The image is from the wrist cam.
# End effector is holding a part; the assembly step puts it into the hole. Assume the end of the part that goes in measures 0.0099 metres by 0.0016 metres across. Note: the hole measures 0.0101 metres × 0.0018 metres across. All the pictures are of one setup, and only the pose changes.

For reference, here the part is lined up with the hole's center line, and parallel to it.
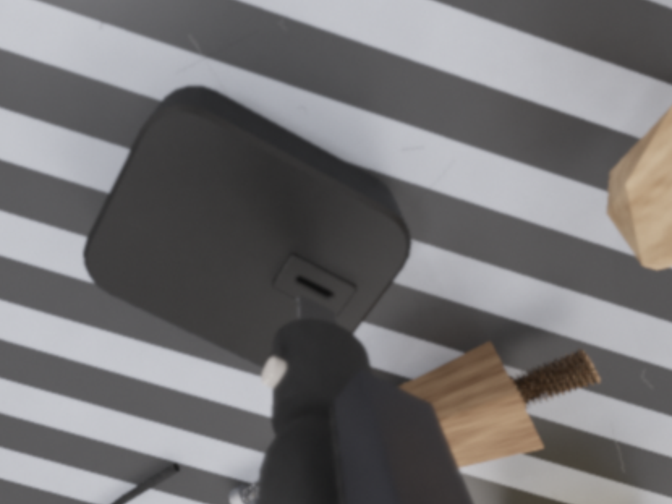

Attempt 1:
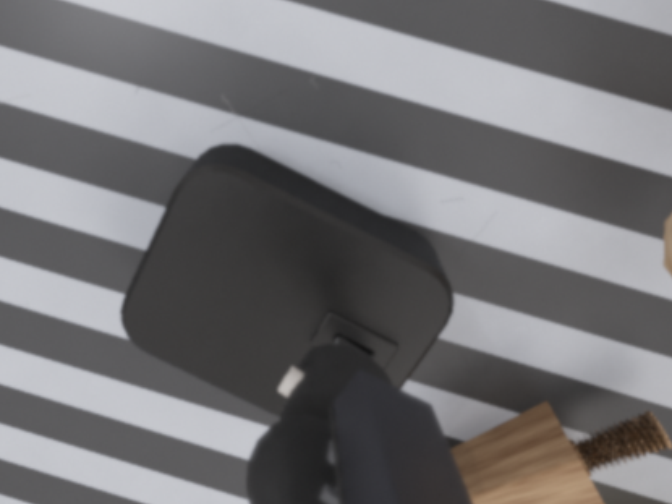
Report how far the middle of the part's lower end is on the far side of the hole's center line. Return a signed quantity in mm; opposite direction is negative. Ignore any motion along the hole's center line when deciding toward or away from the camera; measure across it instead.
+0.1
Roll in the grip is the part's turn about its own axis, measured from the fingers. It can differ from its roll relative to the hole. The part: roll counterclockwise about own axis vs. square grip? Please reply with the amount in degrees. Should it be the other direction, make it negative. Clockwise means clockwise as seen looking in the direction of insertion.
+1
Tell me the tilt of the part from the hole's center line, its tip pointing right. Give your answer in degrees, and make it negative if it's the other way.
+7
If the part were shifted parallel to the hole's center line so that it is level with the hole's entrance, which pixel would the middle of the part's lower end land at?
(354, 347)

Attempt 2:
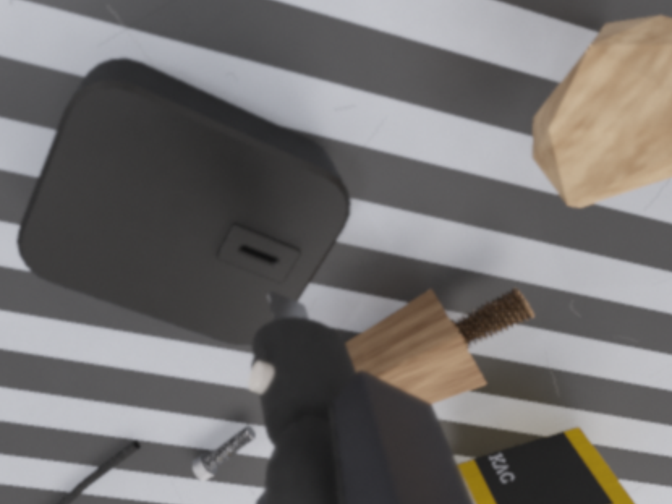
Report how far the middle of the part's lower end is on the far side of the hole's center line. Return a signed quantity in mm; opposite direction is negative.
+6.0
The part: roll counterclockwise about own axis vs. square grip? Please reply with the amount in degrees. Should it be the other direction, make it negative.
0
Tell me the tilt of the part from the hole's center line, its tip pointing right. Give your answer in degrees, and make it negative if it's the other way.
-1
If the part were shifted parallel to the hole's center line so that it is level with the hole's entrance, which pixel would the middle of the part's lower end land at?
(280, 272)

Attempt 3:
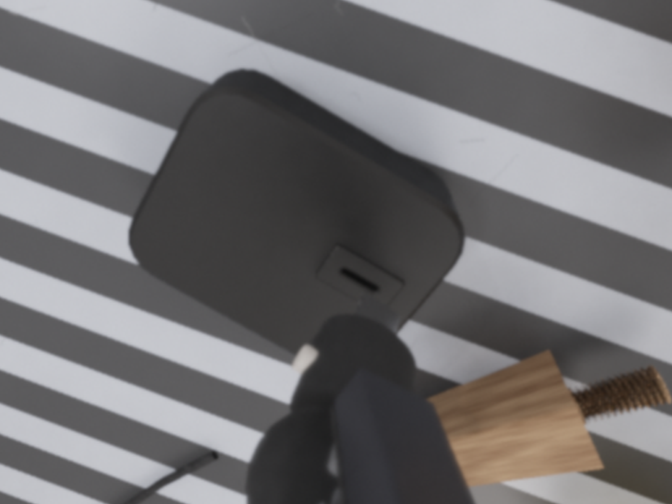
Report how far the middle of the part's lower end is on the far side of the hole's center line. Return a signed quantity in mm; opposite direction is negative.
+2.8
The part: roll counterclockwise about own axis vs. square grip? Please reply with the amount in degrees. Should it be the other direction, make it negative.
-1
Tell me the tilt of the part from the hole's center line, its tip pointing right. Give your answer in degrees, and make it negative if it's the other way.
+11
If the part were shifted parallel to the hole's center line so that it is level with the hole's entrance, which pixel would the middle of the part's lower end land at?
(379, 291)

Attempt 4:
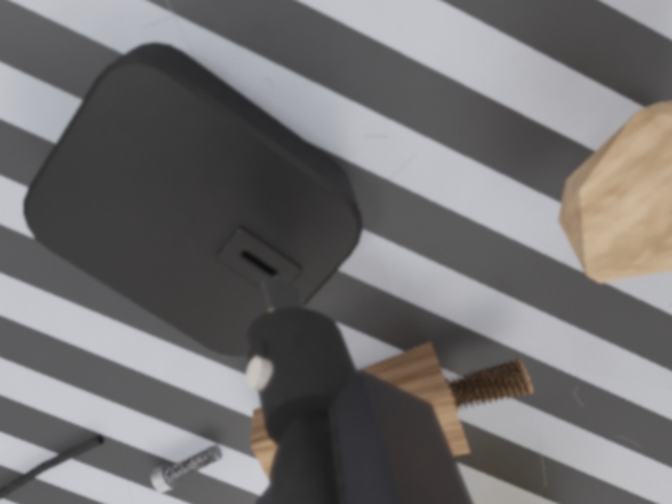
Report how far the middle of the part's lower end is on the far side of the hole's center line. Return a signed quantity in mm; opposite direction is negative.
+0.3
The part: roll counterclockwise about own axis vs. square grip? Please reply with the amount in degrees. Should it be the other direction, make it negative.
0
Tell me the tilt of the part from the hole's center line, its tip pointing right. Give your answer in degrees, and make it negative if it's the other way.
-11
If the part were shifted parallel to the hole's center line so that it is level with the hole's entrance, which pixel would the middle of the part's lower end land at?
(278, 266)

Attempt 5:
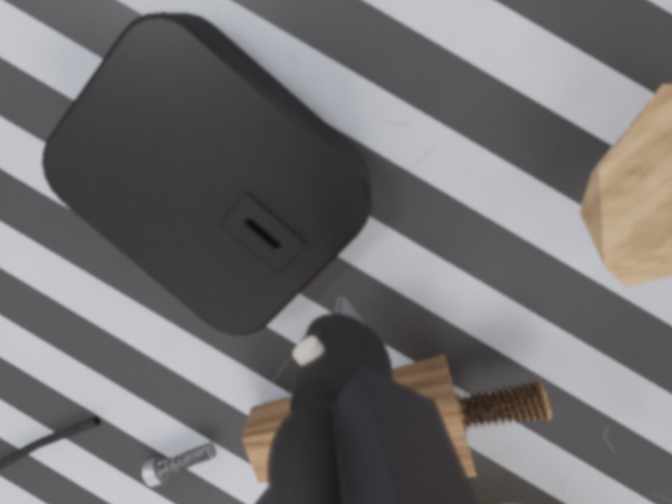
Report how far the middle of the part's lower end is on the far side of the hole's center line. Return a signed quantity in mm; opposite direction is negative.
+12.7
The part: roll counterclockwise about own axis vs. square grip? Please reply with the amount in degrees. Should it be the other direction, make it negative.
-22
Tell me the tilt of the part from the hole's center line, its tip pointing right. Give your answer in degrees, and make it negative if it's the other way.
+1
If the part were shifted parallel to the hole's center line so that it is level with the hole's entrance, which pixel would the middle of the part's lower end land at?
(352, 306)

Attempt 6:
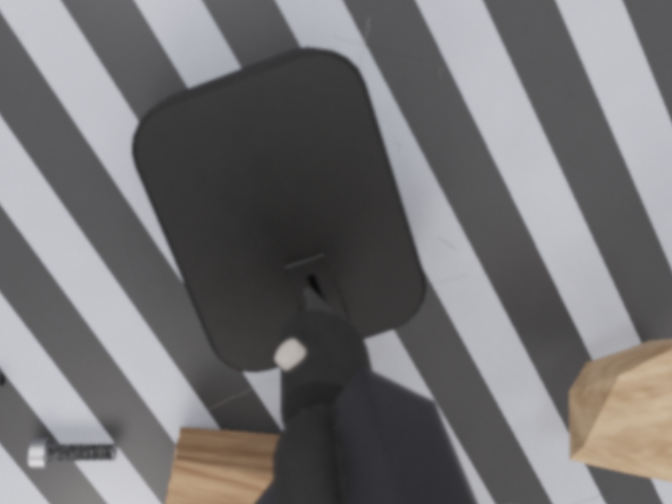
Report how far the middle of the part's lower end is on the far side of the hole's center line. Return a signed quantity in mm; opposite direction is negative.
0.0
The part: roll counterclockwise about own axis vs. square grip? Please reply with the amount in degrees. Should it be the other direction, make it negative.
-18
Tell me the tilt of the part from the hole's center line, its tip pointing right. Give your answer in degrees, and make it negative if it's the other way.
+5
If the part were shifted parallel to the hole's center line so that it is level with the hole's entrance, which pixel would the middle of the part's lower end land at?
(317, 294)

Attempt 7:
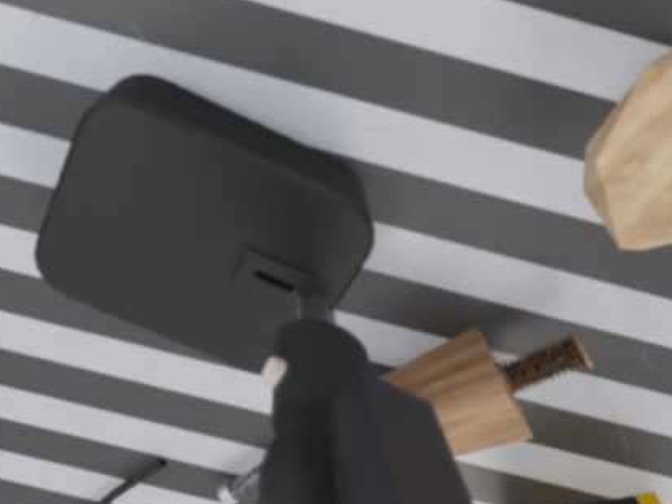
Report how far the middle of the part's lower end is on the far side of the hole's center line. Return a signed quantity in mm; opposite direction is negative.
+5.5
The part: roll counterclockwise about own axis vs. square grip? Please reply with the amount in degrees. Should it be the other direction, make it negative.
0
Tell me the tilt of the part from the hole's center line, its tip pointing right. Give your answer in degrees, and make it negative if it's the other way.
-1
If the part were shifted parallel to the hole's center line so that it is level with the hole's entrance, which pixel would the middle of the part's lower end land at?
(316, 303)
